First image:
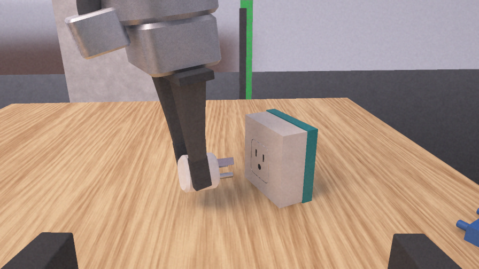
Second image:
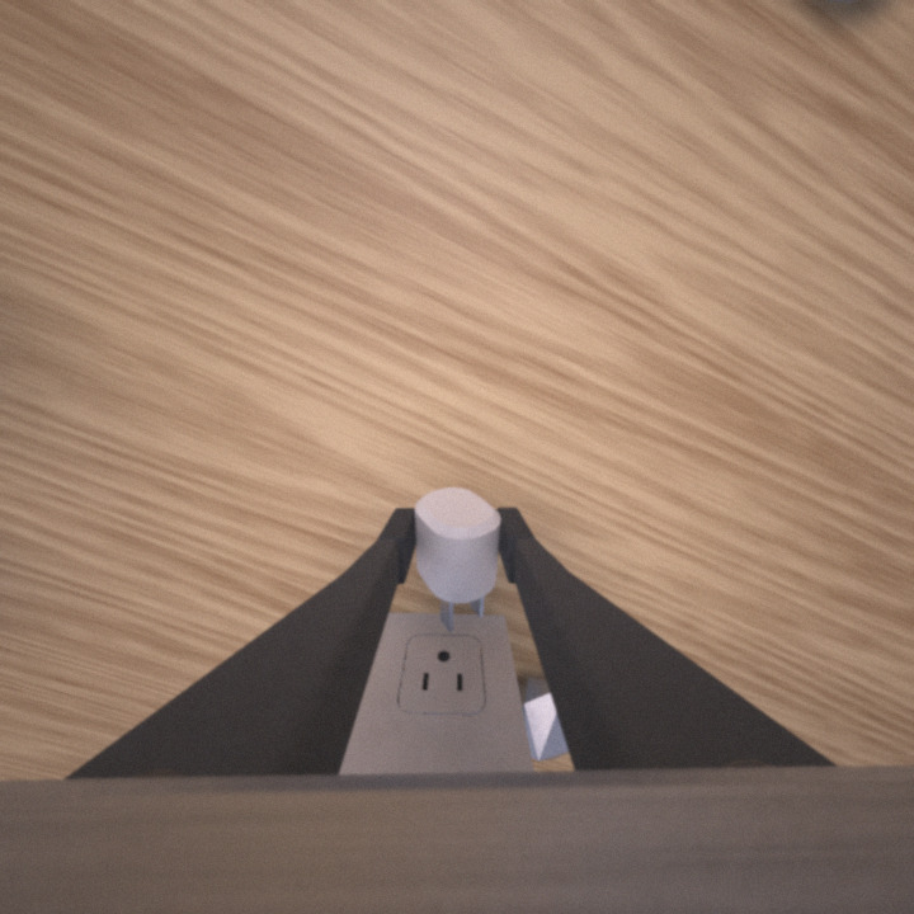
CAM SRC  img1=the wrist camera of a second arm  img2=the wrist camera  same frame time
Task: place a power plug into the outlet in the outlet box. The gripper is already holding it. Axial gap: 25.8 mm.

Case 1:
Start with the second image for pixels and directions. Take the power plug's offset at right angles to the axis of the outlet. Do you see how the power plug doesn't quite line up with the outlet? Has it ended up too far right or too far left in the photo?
It's ended up too far right.
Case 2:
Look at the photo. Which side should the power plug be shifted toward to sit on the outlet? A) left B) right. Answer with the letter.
A
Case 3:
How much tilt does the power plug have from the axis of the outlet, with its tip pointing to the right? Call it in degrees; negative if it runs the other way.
+1
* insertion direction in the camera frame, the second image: [-0.04, 0.96, 0.27]
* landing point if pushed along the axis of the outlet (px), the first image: (257, 162)
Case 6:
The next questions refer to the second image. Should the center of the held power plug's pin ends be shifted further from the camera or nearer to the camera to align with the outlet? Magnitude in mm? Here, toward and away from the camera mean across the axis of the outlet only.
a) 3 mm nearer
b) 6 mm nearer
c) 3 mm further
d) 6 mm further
a
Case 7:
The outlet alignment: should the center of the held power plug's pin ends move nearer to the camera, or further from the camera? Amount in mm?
nearer, 3 mm
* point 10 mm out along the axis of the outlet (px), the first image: (249, 163)
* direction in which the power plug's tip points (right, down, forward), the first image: [0.88, -0.07, 0.46]
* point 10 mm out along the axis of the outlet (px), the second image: (443, 648)
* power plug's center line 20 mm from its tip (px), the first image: (209, 170)
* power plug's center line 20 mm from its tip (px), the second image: (455, 565)
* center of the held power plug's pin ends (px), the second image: (454, 608)
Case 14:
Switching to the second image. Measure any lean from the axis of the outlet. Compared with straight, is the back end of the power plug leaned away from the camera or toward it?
Toward the camera
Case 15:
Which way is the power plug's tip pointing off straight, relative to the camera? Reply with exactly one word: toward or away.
away
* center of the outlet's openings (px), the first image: (259, 160)
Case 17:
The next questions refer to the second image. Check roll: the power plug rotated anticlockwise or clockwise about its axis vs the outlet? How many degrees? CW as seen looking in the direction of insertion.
anticlockwise, 31 deg
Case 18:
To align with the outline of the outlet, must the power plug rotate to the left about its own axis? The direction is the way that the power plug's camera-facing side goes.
yes
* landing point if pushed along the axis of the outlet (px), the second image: (452, 663)
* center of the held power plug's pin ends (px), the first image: (231, 167)
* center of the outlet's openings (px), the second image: (443, 669)
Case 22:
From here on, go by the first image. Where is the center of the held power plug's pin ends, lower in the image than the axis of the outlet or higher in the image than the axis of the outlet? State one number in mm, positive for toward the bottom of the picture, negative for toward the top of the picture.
+1
